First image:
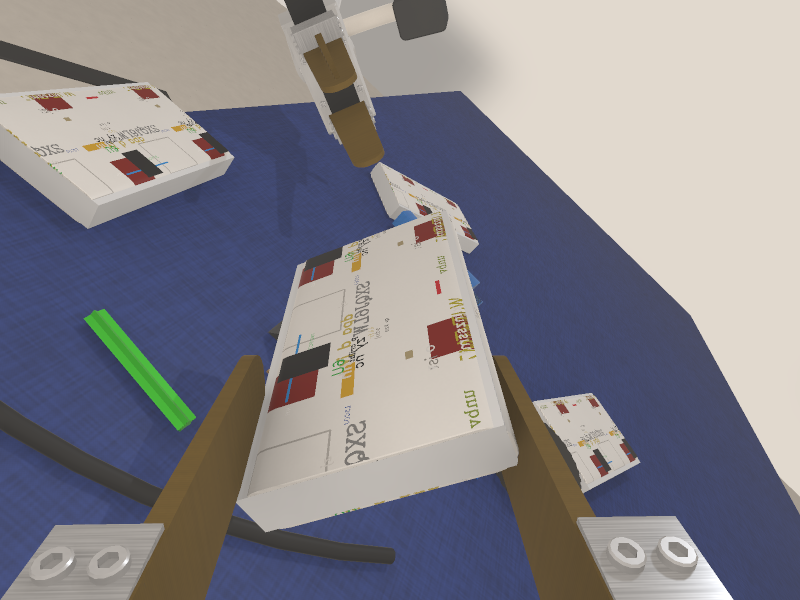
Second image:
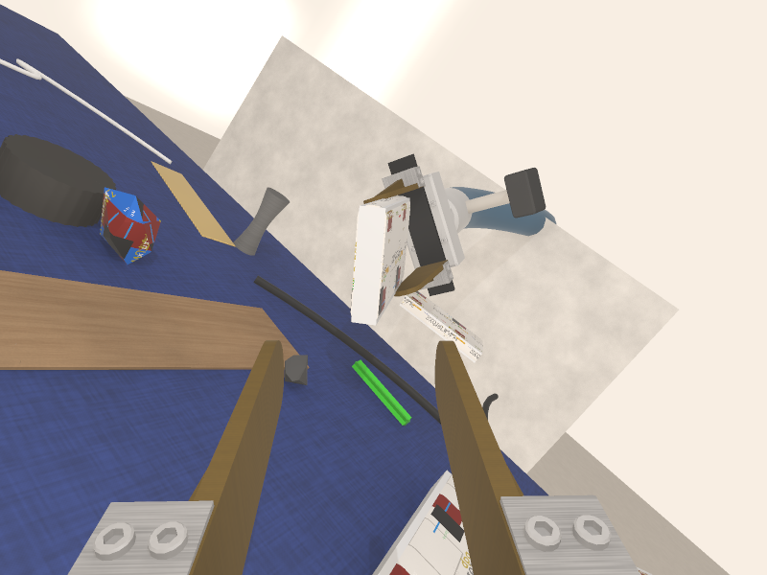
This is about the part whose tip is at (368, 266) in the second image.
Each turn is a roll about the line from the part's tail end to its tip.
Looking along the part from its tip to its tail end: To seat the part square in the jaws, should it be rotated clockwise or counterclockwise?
Counterclockwise
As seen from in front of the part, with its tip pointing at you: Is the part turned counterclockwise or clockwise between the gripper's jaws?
Clockwise
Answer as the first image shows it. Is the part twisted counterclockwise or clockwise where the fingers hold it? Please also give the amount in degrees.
Counterclockwise, 23 degrees
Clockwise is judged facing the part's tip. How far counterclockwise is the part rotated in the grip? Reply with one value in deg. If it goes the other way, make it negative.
-23
